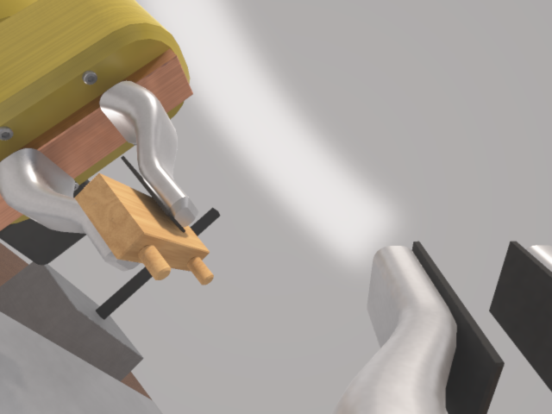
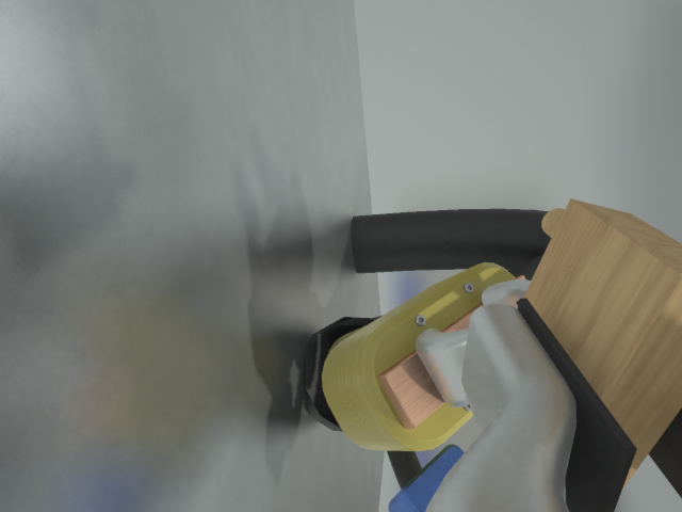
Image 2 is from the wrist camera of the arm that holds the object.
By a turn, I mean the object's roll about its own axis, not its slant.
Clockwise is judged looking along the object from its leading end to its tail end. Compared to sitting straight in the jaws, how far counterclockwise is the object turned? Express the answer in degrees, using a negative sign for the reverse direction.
+14
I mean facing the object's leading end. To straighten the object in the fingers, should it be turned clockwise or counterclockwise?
Clockwise
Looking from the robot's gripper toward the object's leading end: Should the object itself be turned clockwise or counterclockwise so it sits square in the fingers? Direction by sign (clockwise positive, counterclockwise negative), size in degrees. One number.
-14
